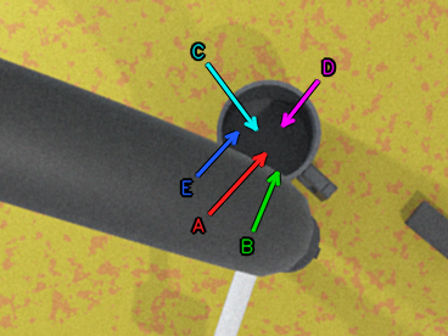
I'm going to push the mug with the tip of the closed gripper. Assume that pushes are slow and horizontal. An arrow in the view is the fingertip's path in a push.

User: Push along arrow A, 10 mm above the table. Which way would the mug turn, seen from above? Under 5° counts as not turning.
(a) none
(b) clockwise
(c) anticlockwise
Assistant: a
